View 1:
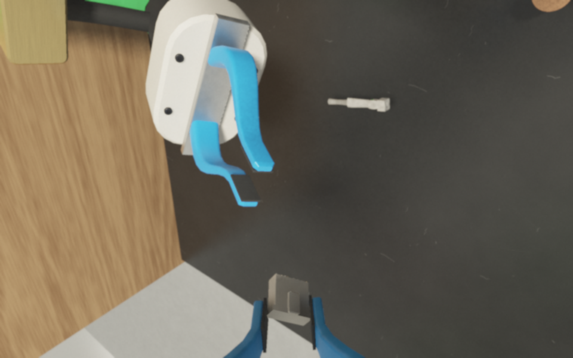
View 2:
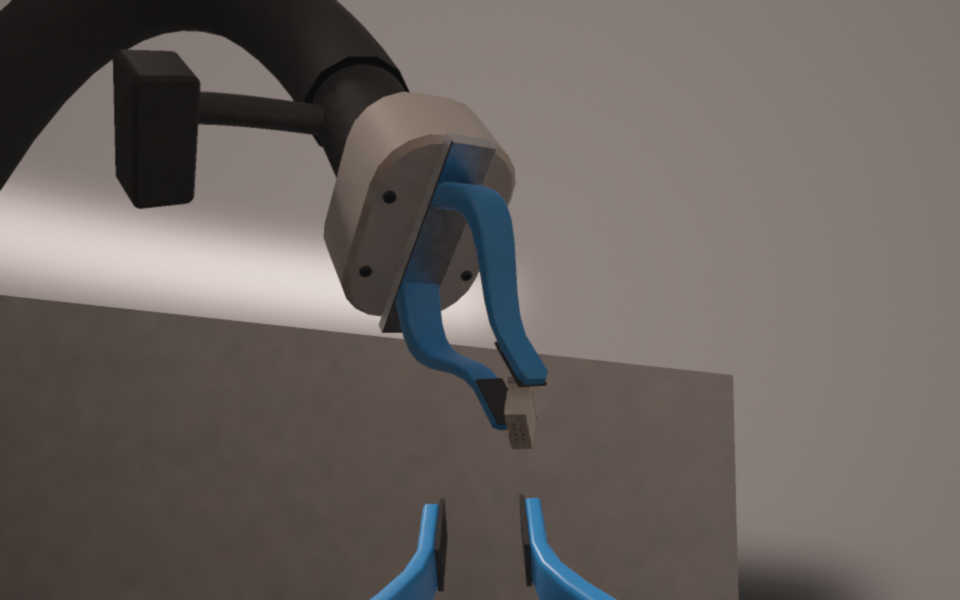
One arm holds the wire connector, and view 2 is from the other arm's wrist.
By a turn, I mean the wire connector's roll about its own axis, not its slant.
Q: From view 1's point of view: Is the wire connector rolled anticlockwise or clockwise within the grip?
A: Clockwise
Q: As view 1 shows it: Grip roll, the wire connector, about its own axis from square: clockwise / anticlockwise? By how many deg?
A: 30° clockwise
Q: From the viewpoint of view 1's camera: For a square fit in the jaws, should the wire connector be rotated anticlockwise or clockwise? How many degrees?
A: 30° anticlockwise
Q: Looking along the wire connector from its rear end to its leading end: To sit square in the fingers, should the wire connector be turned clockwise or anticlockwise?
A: Anticlockwise
